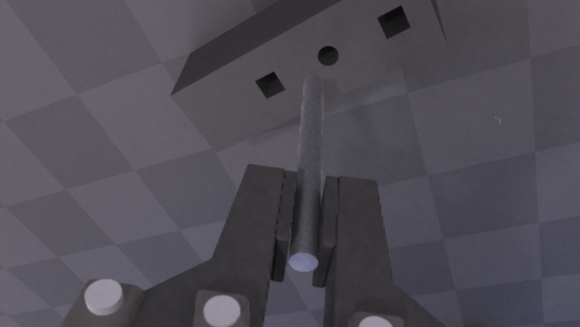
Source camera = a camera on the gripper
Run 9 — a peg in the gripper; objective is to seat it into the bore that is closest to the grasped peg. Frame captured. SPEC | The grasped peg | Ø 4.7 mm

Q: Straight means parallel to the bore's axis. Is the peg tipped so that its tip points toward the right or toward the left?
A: Its tip points toward the left.
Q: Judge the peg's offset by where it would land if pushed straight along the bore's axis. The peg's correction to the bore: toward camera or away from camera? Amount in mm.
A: Toward camera, 2 mm.
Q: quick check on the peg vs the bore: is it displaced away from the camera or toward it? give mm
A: away from the camera, 2 mm
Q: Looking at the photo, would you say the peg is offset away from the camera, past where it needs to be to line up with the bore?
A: Yes
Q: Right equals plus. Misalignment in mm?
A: -3 mm
